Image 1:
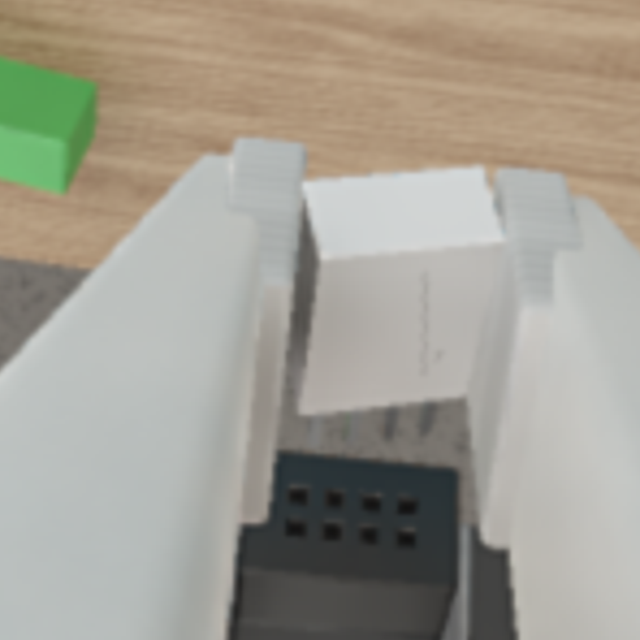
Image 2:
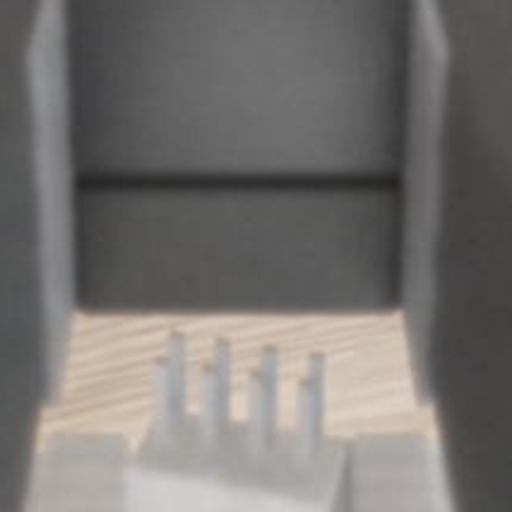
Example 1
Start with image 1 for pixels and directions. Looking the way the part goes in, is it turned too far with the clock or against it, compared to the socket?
Against it
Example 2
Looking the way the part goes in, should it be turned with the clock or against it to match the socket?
With it
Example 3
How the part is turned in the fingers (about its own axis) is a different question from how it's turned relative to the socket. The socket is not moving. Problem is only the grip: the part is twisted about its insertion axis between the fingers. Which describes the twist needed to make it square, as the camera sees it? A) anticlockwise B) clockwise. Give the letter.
B
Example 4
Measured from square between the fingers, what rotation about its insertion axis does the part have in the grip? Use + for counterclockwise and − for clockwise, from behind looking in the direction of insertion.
15°
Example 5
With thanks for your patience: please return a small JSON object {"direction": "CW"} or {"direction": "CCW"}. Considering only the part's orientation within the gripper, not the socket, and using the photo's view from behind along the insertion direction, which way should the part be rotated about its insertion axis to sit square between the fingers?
{"direction": "CW"}
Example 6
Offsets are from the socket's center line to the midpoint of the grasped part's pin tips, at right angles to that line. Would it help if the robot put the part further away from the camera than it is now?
No
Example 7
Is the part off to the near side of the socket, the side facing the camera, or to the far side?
far
